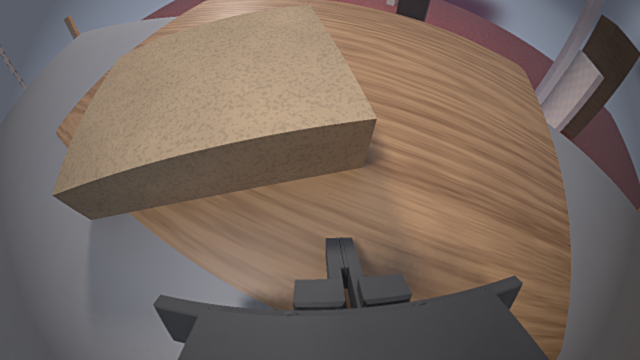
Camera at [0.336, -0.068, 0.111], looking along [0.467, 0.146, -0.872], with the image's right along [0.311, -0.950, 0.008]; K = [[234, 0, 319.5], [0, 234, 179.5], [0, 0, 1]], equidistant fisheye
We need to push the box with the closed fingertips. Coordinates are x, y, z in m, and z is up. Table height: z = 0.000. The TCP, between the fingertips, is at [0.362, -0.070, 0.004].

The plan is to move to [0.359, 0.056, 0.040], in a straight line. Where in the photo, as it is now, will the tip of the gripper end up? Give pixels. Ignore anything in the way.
[113, 146]

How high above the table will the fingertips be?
0.040 m

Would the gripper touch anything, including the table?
Yes.

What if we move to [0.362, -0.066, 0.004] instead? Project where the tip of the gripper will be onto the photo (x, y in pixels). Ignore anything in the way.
[330, 244]

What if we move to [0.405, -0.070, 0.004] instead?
[360, 172]
